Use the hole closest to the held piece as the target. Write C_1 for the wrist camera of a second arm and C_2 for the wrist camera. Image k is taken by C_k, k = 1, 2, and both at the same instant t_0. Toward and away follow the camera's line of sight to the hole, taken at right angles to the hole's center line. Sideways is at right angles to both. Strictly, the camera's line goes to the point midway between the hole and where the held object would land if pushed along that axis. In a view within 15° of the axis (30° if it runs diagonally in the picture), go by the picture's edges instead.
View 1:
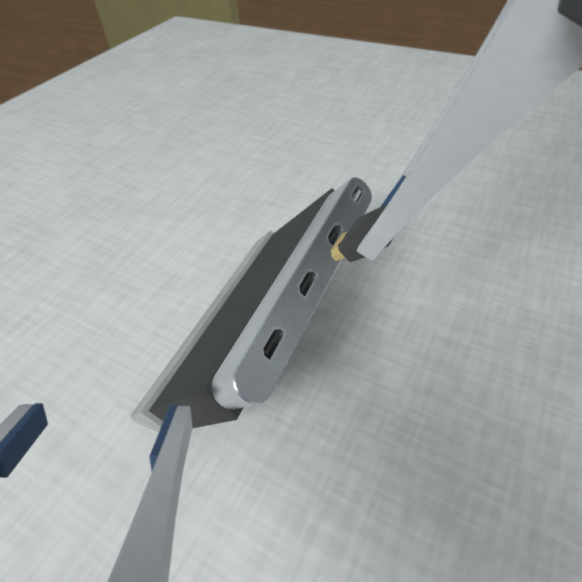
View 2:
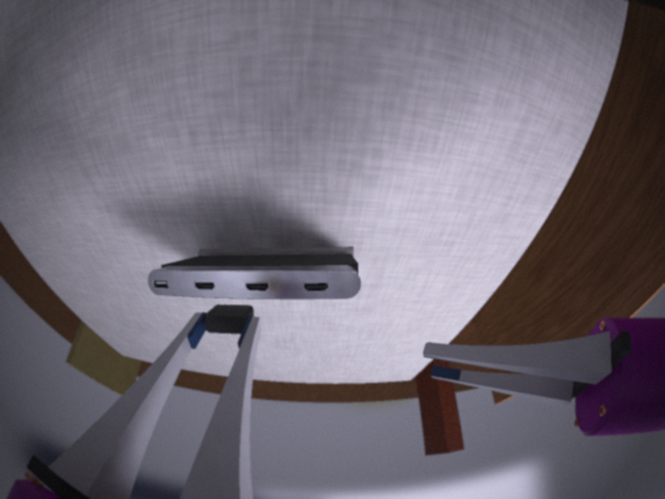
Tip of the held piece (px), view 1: (339, 245)
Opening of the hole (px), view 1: (307, 282)
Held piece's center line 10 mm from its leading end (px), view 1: (356, 238)
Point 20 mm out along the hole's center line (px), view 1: (335, 266)
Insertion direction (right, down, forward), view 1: [-0.56, 0.32, 0.76]
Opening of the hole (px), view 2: (257, 286)
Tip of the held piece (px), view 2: (237, 308)
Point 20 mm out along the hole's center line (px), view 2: (247, 295)
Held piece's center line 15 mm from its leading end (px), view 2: (231, 316)
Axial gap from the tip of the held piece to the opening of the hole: 0.027 m
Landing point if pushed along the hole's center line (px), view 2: (252, 295)
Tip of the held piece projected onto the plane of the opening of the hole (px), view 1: (301, 269)
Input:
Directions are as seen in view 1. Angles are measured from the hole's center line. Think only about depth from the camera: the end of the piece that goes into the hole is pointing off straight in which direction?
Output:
Away from the camera
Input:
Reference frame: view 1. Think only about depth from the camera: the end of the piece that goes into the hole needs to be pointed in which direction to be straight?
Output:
Toward the camera
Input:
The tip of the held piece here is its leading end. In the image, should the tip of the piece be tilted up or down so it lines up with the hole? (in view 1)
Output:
down
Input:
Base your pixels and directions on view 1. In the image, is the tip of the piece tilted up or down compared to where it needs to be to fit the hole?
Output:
up
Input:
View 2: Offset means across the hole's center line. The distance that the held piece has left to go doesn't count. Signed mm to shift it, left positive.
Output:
-3 mm
